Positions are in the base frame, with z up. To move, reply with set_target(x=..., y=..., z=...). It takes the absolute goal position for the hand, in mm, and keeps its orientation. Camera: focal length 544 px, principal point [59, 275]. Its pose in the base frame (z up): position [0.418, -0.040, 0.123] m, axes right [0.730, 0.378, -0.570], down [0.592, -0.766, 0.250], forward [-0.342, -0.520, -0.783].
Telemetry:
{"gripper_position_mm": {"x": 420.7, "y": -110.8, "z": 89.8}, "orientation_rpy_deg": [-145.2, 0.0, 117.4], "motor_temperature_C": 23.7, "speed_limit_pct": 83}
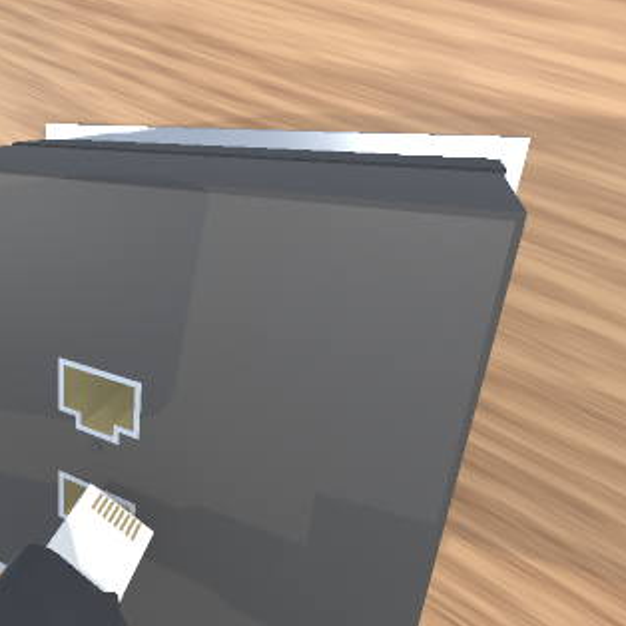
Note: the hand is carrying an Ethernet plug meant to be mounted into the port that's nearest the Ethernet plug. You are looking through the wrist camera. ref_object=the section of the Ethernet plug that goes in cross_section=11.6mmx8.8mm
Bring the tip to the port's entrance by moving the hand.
set_target(x=417.7, y=-113.9, z=88.7)
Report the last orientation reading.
[-145.2, 0.0, 117.4]
